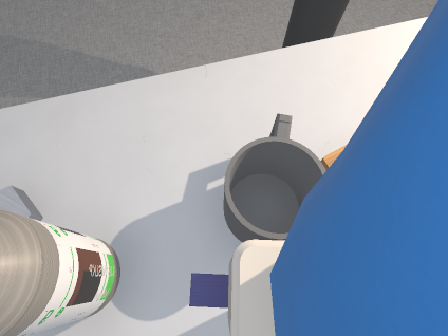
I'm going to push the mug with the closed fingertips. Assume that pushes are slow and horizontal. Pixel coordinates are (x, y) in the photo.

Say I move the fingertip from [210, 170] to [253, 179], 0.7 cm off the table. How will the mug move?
It slides, and turns clockwise by about 30° (seen from above).
